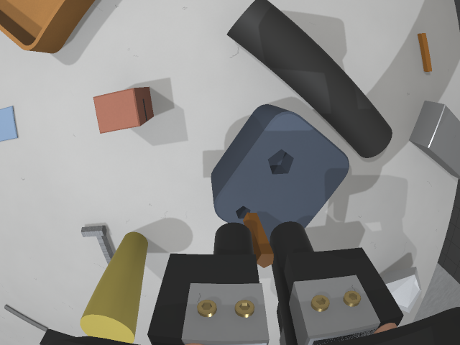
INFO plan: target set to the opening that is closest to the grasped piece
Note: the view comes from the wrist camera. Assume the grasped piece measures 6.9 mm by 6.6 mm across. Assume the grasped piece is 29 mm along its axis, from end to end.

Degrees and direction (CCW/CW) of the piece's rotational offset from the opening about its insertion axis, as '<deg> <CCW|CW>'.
28 CCW
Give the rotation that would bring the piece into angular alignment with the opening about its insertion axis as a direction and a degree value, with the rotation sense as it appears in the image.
clockwise 28 deg
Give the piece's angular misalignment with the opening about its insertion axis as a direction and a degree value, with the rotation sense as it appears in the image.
anticlockwise 28 deg
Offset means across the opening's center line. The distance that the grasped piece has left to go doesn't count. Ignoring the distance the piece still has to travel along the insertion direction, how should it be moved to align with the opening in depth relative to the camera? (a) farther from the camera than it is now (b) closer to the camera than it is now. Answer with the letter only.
a
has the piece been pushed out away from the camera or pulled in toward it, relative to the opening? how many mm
pulled in toward the camera, 2 mm
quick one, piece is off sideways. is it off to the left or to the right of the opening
to the right
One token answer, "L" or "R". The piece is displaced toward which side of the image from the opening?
R
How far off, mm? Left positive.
-3 mm
